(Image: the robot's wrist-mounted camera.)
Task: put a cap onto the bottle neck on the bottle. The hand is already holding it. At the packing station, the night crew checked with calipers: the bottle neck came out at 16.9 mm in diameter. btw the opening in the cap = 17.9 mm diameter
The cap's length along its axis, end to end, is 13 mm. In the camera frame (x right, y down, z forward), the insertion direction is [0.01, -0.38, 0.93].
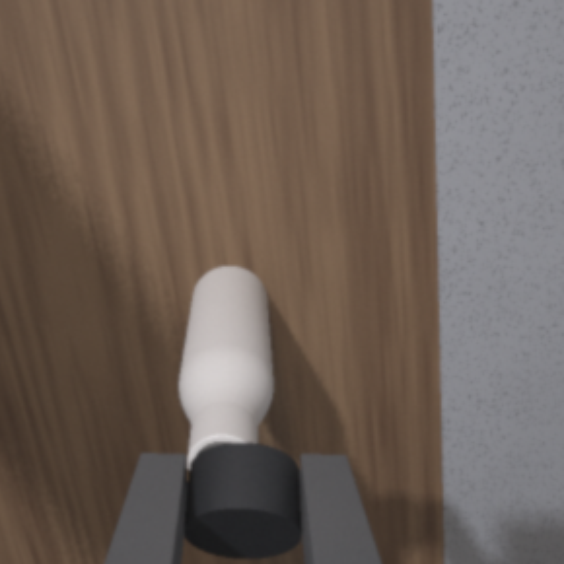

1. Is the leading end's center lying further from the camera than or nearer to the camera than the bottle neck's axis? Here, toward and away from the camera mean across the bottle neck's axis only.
Nearer
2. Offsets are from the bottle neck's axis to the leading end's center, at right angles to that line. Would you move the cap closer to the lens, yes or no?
No
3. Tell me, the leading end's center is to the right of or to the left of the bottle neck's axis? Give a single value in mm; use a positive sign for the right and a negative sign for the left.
4.7
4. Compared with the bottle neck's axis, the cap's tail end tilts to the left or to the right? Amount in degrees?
Left, 1.0 deg
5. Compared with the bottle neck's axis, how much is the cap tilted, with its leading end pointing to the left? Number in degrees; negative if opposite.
-1.0
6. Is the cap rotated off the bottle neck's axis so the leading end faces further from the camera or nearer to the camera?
Nearer
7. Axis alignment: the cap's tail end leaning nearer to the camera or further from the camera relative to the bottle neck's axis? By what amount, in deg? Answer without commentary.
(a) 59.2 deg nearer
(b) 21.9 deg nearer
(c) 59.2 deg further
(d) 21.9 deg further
d
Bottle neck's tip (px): (222, 464)
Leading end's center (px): (244, 470)
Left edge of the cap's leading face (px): (189, 468)
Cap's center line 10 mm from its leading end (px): (242, 518)
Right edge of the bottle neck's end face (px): (258, 465)
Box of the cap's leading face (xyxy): [189, 441, 299, 496]
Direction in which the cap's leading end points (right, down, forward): [0.04, -0.70, 0.72]
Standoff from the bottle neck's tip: 19.9 mm
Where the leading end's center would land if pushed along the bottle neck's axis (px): (244, 412)
